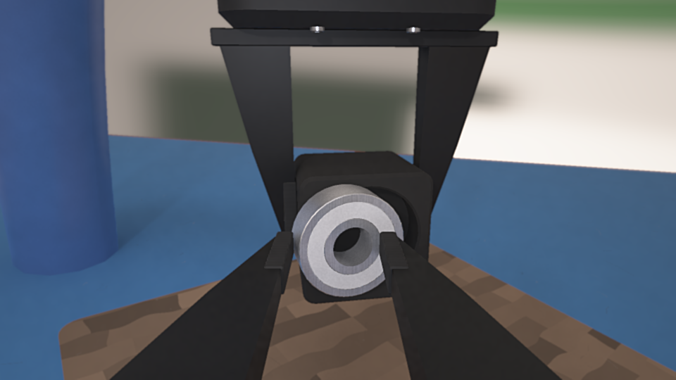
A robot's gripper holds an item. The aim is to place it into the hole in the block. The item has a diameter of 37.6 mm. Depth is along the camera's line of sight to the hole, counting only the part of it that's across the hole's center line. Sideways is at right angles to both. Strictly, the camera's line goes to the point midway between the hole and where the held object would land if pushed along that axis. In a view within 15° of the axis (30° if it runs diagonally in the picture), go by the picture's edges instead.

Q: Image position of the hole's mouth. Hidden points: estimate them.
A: [370, 237]

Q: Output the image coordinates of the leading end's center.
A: [342, 233]

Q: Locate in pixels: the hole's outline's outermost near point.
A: [348, 194]

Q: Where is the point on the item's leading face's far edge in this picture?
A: [362, 272]

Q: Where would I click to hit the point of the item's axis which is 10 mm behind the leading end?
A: [351, 244]

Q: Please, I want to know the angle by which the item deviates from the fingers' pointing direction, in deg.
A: 17°

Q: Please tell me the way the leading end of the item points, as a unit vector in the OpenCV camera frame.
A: [-0.30, -0.26, 0.92]

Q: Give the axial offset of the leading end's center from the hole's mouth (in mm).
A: 3 mm

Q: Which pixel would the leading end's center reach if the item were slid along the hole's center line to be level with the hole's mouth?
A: [340, 230]

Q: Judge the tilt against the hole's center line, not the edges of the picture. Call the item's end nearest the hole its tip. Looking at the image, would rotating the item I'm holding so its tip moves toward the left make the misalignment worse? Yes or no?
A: Yes

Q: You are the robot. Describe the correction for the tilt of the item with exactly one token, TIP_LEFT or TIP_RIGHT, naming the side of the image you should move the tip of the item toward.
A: TIP_RIGHT

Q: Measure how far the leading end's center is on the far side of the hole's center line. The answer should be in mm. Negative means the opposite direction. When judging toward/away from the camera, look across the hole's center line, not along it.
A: -8

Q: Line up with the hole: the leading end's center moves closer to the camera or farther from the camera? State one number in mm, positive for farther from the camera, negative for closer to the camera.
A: 8
